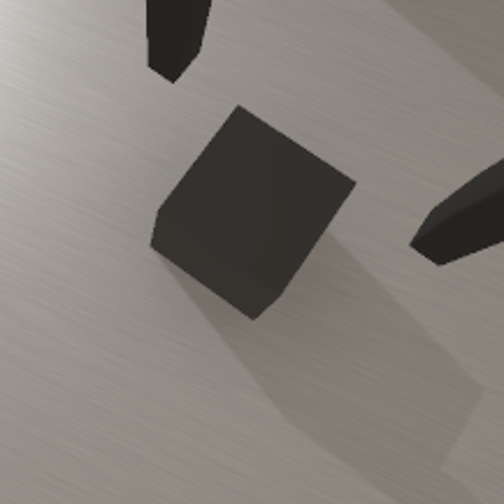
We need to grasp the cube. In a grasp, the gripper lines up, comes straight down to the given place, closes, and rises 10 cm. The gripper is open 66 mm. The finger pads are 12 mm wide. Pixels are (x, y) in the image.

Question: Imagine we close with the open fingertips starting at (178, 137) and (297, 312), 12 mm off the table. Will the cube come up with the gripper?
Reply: Yes
